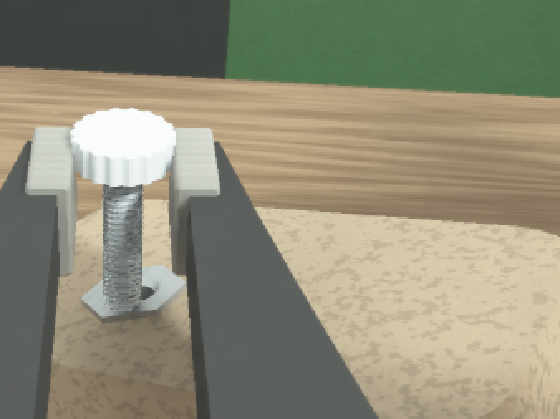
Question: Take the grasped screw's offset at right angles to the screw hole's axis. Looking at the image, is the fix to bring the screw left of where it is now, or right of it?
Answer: The fix is to bring it right.
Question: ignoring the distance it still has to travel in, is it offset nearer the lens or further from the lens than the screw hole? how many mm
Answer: nearer the lens, 4.2 mm
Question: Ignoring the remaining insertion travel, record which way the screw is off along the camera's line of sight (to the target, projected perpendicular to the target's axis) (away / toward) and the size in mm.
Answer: Toward, 4.2 mm
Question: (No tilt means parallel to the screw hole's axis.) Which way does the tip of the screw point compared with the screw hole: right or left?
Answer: Left
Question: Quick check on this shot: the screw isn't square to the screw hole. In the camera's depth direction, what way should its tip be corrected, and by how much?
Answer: Toward the camera, 11°
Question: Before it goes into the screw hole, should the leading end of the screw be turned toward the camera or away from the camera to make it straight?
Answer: toward
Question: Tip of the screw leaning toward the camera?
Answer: No
